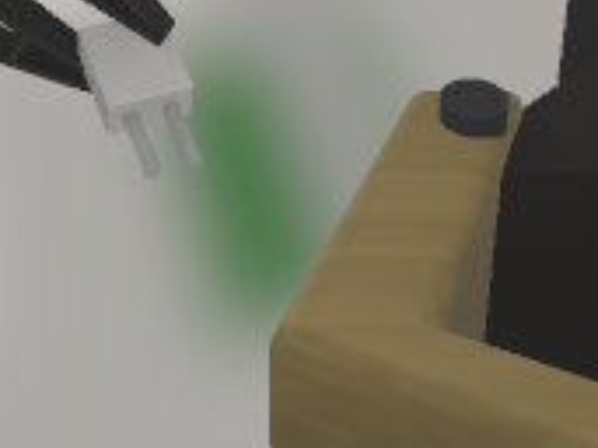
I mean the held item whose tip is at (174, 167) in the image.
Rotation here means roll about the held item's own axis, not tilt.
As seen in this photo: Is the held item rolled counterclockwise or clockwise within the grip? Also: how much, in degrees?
Counterclockwise, 26°
